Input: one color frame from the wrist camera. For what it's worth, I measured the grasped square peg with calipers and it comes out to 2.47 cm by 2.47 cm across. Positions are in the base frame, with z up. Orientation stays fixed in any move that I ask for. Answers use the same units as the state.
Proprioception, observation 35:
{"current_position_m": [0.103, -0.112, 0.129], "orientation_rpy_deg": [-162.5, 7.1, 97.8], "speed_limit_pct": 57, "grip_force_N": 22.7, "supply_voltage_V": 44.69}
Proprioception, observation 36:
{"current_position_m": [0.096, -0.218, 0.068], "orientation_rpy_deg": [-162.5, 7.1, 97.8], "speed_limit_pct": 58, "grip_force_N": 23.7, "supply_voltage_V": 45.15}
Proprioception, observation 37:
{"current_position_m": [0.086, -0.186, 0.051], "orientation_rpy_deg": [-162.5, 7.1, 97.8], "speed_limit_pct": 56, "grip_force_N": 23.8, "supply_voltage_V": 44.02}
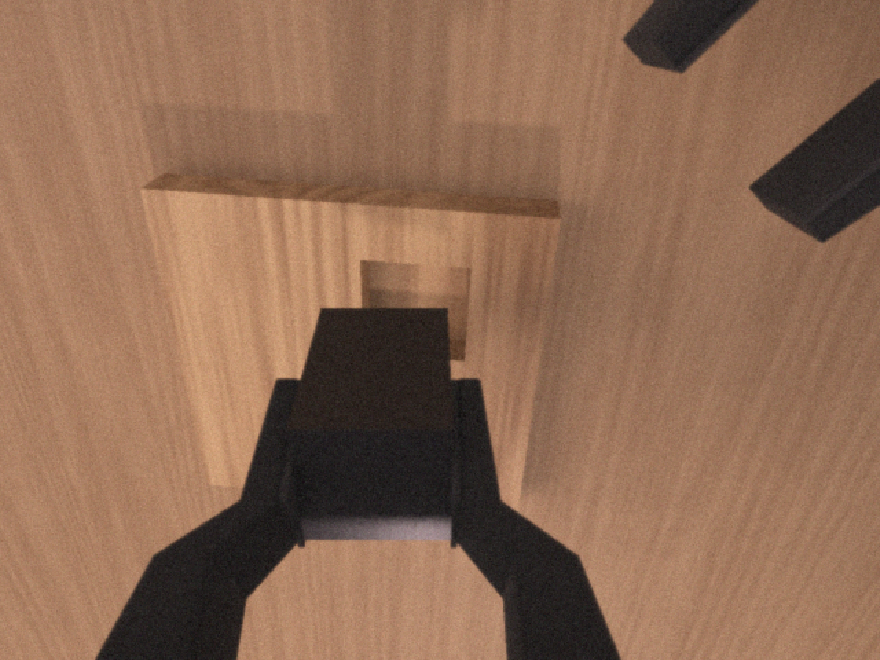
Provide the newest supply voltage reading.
44.02 V

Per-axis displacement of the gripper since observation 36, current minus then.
[-0.010, 0.032, -0.017]

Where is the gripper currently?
[0.086, -0.186, 0.051]

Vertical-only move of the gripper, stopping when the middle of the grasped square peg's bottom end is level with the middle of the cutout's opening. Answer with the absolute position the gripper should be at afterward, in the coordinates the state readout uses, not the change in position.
[0.086, -0.186, 0.028]

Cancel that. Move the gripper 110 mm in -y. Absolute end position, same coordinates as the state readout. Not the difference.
[0.086, -0.296, 0.051]
